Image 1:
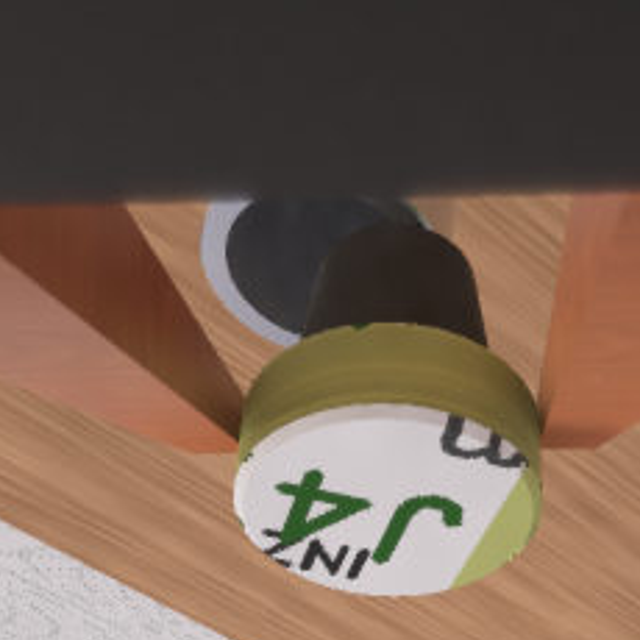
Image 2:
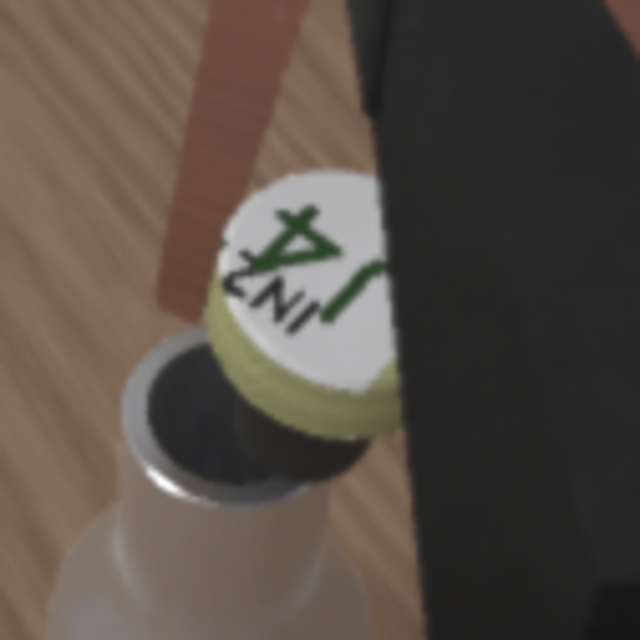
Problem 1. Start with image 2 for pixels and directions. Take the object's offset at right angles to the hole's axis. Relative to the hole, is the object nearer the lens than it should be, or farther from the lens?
Nearer
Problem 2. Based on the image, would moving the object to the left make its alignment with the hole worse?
No
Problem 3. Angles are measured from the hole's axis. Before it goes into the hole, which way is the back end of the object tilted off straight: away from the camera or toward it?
The back end is tilted 3° toward the camera.
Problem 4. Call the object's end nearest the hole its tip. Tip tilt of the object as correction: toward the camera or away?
As correction, the tip should be tilted 3° toward the camera.
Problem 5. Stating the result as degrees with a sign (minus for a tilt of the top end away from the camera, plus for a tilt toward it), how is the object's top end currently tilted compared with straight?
+3°
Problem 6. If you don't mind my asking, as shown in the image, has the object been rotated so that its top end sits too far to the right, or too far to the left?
Its top end sits 6° too far to the right.
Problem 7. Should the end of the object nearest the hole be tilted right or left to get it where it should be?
right
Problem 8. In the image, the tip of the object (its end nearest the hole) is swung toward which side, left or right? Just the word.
left
